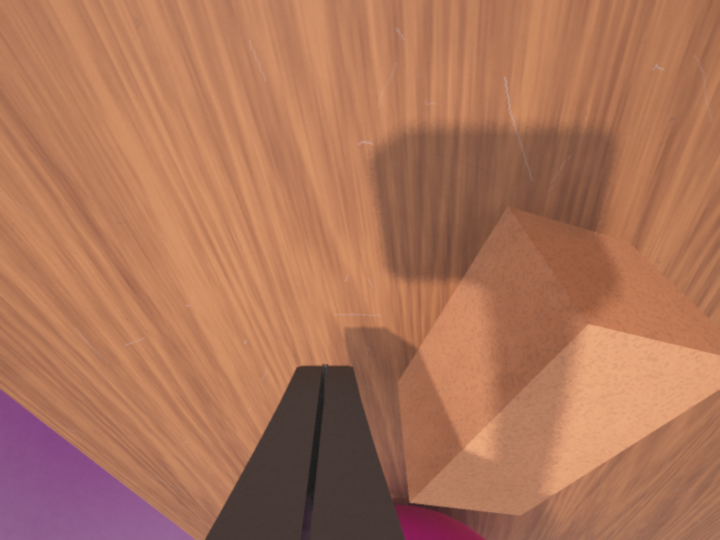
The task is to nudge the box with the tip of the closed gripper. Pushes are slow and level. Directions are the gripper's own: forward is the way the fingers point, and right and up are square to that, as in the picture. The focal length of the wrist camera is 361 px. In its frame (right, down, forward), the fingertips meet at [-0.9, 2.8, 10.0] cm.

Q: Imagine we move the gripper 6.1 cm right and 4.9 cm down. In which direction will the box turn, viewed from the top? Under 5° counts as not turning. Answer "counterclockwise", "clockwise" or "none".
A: counterclockwise

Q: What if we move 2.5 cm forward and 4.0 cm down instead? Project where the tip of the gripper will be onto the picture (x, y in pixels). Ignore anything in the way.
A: [336, 381]

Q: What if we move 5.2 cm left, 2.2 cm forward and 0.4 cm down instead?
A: [173, 323]
